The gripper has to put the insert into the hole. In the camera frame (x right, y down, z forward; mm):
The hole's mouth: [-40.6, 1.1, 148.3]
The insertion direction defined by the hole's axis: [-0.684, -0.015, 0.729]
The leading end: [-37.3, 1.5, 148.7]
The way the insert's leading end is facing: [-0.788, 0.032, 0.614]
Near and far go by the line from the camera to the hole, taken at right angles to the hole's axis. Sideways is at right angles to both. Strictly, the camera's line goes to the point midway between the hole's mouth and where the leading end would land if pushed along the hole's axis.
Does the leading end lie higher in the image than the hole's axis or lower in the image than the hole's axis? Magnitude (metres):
lower, 0.0002 m

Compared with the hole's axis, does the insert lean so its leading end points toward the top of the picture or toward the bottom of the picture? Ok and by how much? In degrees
down, 3°

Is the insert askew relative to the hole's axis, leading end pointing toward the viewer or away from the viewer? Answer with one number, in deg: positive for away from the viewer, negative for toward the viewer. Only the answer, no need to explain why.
-9

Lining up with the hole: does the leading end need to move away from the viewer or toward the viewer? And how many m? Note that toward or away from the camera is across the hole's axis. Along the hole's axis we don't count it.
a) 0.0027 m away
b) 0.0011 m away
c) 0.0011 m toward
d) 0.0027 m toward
d
